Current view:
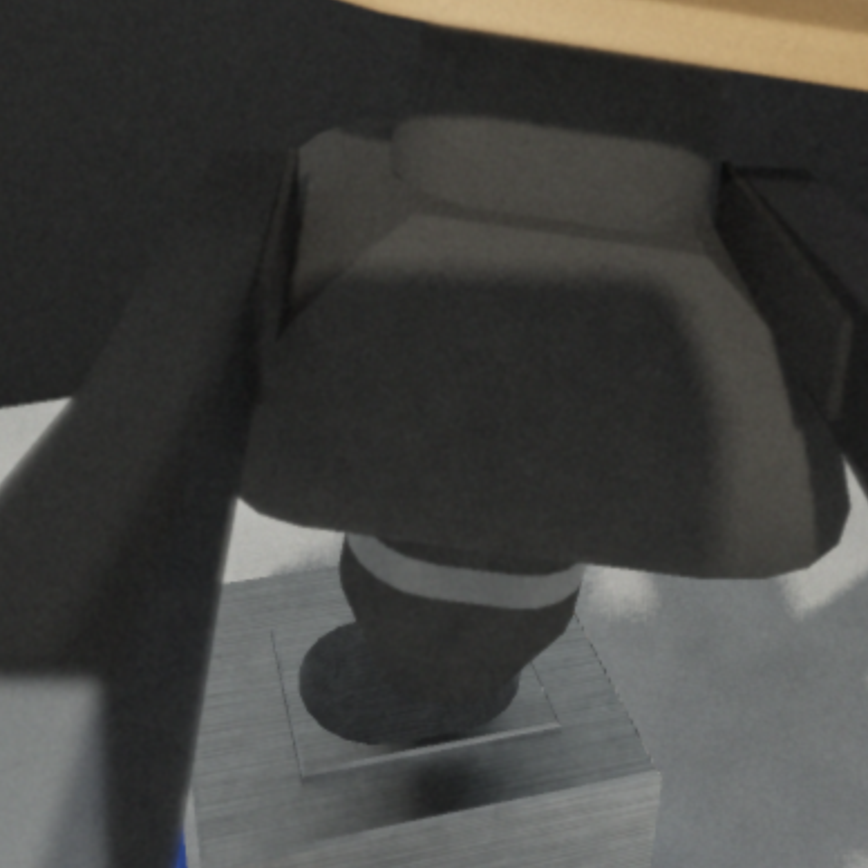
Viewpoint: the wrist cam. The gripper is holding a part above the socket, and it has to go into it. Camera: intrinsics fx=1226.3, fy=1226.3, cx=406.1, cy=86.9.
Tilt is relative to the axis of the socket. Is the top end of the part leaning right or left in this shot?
Right.
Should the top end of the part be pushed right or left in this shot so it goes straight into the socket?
Left.
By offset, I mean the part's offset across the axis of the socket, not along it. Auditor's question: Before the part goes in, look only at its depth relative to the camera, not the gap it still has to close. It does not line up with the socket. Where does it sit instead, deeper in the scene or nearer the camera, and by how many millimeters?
Nearer the camera, 4.7 mm
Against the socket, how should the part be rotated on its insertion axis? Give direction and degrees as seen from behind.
Anticlockwise 14°
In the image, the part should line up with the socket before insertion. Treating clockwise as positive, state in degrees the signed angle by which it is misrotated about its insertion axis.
+14°
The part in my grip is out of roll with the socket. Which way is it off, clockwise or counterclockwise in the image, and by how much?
Clockwise, by 14°.
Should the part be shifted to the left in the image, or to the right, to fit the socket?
It should be shifted to the left.
